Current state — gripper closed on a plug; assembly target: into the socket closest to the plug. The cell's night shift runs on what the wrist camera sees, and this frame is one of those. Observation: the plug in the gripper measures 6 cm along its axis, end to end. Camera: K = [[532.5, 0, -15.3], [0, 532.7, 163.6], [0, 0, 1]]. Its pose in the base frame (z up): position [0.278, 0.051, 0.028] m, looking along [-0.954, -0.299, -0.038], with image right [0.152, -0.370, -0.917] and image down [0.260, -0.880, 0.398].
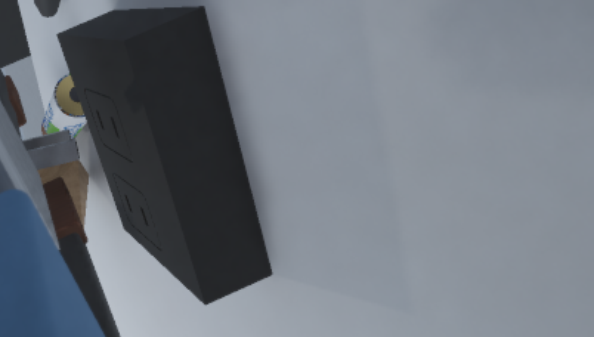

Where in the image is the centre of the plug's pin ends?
(74, 143)
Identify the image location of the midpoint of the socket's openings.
(107, 123)
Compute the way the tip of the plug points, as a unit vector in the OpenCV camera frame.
[0.97, -0.24, -0.07]
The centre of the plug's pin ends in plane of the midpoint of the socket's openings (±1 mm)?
no
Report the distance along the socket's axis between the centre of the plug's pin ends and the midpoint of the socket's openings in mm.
13.3 mm
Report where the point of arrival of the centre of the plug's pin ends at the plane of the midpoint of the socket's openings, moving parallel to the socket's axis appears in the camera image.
(113, 126)
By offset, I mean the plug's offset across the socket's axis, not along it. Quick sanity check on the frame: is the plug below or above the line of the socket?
Below
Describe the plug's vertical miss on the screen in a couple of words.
Too far down
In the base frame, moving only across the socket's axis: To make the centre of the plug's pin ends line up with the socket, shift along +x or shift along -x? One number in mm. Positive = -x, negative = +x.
5.0
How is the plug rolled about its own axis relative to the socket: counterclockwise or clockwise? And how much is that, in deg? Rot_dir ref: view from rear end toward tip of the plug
1° counterclockwise
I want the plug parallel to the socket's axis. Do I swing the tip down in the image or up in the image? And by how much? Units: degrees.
10° up
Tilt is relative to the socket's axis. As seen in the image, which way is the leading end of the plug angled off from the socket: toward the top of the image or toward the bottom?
bottom
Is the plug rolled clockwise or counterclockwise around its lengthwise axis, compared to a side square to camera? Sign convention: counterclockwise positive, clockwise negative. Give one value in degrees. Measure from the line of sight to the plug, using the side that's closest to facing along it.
-17
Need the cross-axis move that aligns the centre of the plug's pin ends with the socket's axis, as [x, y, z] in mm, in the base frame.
[-5.0, 0.0, 0.0]
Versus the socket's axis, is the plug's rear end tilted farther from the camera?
yes
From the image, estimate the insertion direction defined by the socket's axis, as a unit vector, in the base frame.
[0.00, 0.00, -1.00]
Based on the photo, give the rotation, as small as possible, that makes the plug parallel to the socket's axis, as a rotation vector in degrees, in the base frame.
[7, 9, 0]
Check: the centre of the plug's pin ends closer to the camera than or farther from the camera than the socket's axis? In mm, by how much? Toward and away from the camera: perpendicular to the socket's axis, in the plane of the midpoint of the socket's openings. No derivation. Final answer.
4.8 mm closer
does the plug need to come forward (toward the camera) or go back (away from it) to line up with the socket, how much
back, 4.8 mm
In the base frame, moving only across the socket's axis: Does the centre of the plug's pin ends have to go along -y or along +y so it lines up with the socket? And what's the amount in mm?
0.0 mm
